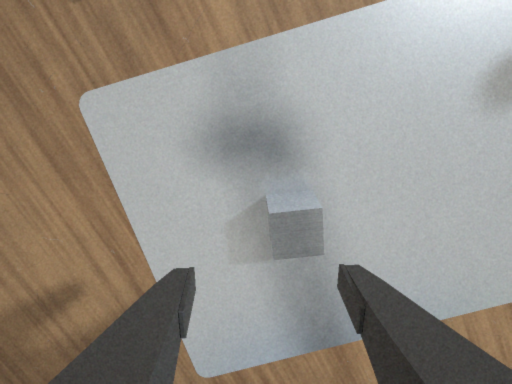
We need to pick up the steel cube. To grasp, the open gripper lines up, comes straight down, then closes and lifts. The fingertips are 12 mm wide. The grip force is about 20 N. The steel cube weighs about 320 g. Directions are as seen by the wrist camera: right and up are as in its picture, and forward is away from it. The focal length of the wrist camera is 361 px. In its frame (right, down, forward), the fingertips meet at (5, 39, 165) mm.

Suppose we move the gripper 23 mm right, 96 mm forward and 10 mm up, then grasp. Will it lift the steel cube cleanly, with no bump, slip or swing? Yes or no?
Yes

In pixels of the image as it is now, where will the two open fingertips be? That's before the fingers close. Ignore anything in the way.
(250, 232) and (340, 231)

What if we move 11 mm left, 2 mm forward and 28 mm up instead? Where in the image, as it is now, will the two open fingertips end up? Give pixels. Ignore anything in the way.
(171, 216) and (312, 214)

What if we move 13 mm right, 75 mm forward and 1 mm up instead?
(234, 248) and (332, 247)

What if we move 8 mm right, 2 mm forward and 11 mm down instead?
(213, 302) and (353, 299)

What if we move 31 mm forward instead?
(205, 264) and (324, 262)

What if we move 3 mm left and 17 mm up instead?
(189, 240) and (331, 237)

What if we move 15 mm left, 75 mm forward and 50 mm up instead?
(191, 176) and (288, 174)

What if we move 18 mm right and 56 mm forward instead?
(240, 256) and (345, 254)

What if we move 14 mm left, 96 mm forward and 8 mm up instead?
(198, 234) and (288, 233)
